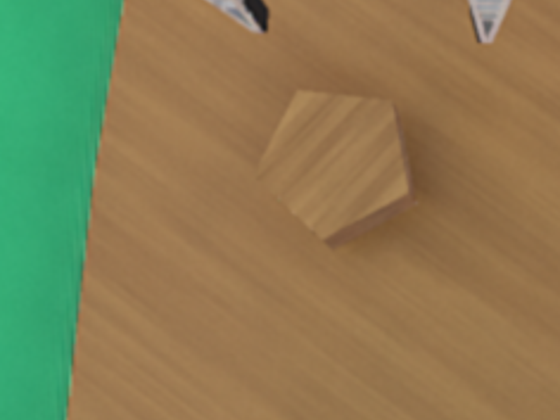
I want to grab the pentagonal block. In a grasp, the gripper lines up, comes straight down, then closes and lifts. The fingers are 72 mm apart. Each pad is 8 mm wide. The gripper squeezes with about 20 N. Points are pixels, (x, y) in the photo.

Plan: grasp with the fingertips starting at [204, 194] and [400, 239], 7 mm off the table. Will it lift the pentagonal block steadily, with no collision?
No
